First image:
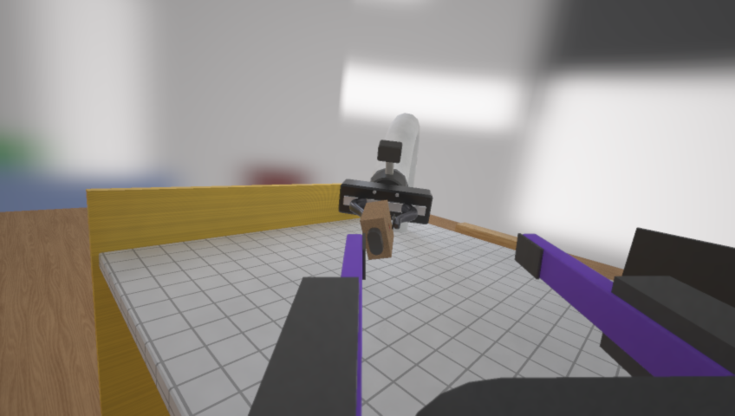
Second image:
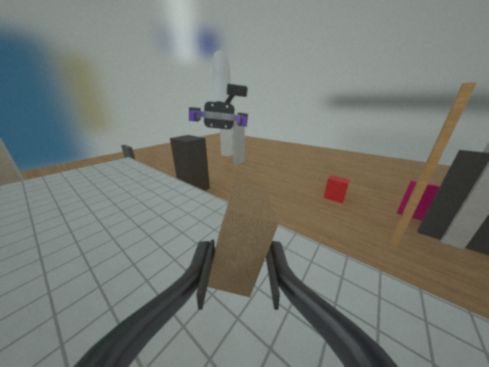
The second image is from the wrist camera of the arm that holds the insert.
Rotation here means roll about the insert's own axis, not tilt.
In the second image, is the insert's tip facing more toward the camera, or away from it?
away

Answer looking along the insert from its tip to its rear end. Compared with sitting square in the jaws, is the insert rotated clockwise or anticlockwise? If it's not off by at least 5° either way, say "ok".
anticlockwise

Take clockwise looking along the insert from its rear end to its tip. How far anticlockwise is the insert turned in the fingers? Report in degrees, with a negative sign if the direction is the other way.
-17

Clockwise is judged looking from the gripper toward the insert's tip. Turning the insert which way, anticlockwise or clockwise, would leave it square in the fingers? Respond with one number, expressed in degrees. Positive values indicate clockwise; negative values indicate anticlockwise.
-17

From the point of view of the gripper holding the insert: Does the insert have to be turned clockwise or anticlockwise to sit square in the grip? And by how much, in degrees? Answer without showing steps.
17° anticlockwise
